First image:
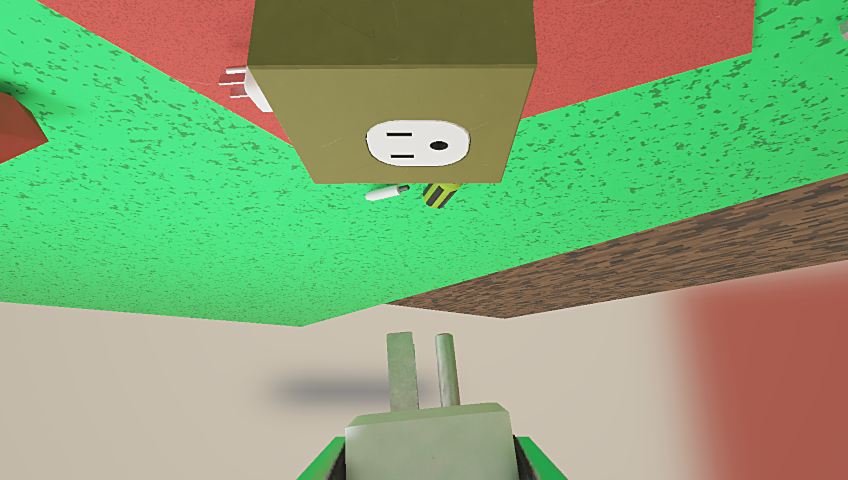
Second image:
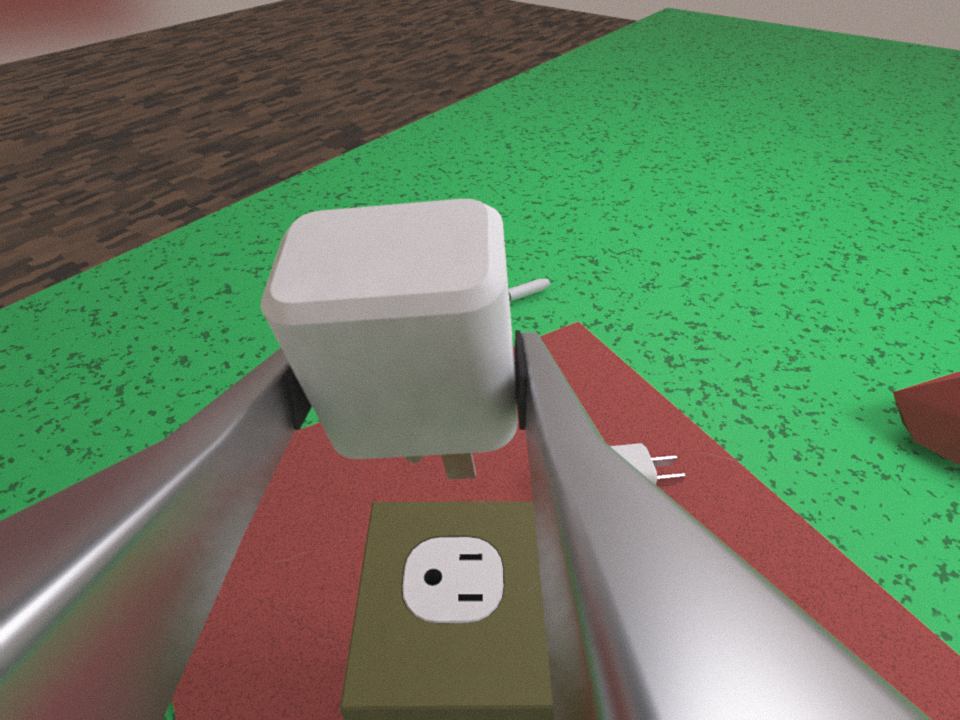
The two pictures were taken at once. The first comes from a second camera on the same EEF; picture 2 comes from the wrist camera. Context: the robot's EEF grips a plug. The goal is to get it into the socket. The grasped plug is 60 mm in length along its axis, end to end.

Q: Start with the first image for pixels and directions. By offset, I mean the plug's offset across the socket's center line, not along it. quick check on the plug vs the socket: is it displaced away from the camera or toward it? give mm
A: away from the camera, 1.4 mm
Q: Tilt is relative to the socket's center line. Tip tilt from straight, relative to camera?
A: 7° away from the camera.
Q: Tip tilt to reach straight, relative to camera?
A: 7° toward the camera.
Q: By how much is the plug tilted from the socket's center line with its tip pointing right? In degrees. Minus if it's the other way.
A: -5
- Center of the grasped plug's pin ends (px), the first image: (420, 337)
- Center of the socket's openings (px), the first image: (418, 145)
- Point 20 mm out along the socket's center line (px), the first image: (417, 210)
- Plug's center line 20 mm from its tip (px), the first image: (427, 418)
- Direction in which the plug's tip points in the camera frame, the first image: [-0.09, -0.91, 0.41]
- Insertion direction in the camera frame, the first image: [0.00, -0.95, 0.30]
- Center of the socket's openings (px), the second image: (453, 576)
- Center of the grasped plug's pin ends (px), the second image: (440, 454)
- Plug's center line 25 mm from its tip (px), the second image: (422, 387)
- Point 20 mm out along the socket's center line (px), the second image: (450, 539)
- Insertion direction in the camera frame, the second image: [0.00, 0.73, 0.68]
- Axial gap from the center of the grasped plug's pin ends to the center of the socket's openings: 54.2 mm
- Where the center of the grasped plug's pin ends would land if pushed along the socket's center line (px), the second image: (449, 572)
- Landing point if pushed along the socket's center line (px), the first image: (422, 148)
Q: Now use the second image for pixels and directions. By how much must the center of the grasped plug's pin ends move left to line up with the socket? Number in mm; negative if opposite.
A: -0.8
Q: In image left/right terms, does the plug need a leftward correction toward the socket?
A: No
